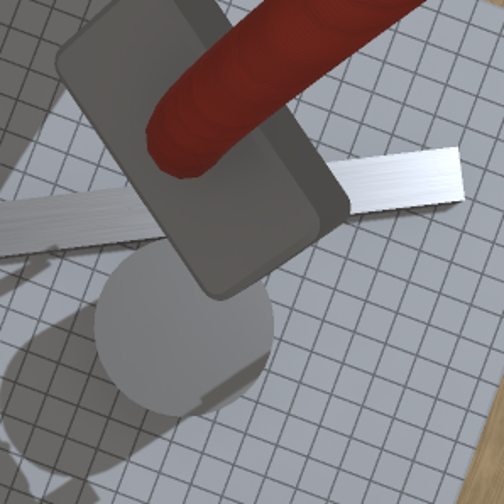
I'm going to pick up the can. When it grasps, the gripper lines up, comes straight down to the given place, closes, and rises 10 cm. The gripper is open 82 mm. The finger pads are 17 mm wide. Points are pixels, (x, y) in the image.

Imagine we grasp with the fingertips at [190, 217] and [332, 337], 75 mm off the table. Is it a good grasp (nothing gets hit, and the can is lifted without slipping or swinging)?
No
